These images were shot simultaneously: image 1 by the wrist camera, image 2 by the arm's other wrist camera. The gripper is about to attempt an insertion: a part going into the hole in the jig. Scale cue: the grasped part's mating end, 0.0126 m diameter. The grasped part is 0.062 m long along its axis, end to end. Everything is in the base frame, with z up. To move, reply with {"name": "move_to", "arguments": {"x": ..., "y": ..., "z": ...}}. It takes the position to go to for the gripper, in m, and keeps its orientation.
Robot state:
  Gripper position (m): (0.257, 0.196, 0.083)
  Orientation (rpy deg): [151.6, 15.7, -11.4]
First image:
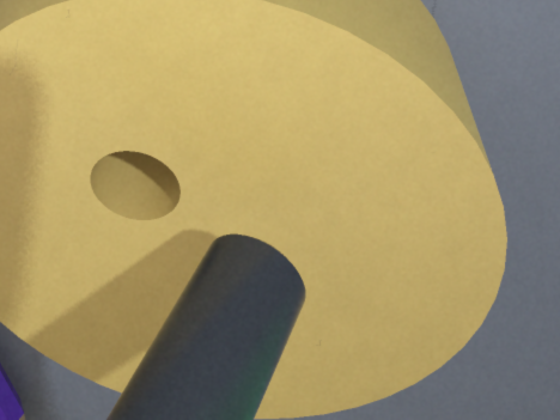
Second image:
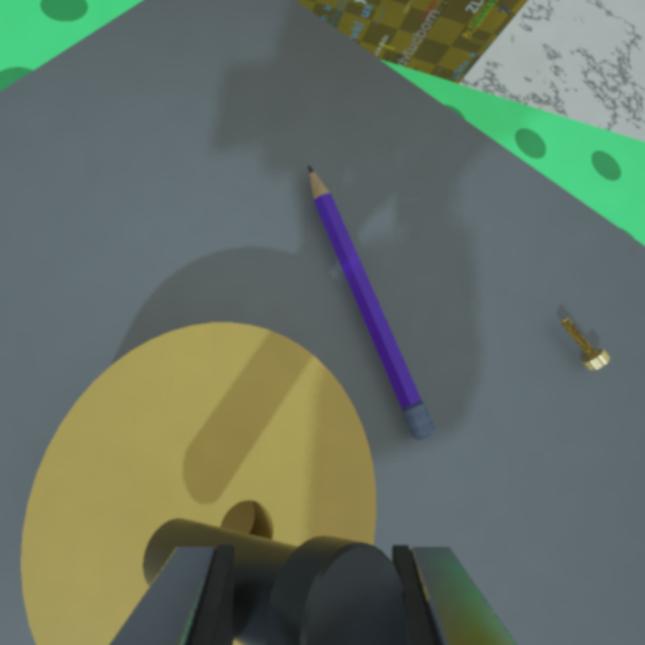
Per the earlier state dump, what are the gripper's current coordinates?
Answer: (0.257, 0.196, 0.083)
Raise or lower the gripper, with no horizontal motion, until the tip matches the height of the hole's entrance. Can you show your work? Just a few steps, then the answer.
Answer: Now at (0.257, 0.196, 0.083)
Move by (0.000, 0.000, -0.011)
x: 0.257 + 0.000 = 0.257
y: 0.196 + 0.000 = 0.196
z: 0.083 - 0.011 = 0.072
Answer: {"name": "move_to", "arguments": {"x": 0.257, "y": 0.196, "z": 0.072}}
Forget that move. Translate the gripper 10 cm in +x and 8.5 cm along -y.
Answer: {"name": "move_to", "arguments": {"x": 0.357, "y": 0.111, "z": 0.083}}
